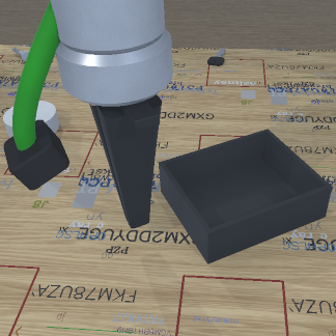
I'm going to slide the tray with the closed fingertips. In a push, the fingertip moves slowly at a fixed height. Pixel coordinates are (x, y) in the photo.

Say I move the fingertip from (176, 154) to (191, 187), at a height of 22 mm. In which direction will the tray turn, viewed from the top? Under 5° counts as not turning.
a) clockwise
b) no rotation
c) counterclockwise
c

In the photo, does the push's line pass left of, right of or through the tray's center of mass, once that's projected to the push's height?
Left of it

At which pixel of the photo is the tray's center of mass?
(240, 193)

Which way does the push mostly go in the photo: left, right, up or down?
down
